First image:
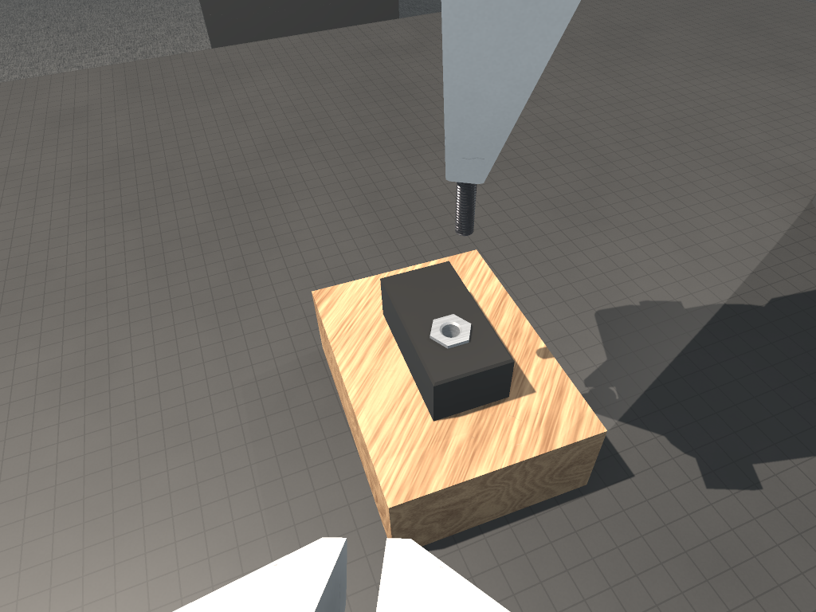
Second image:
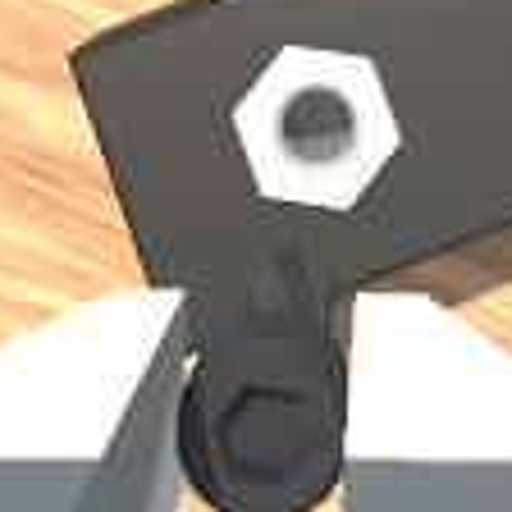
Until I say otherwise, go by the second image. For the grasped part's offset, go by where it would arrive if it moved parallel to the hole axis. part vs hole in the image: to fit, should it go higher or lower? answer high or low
high

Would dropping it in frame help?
No

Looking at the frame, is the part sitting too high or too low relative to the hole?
Too low
